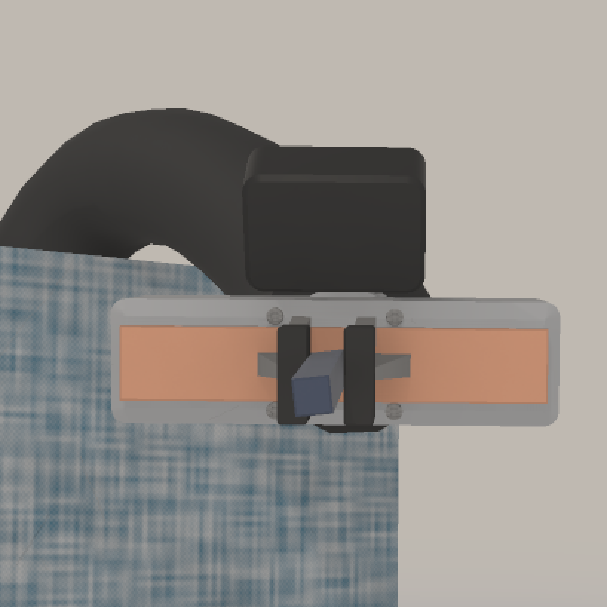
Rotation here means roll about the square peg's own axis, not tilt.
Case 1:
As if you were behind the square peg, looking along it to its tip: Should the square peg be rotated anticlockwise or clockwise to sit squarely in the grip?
anticlockwise

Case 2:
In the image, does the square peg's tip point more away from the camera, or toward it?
toward
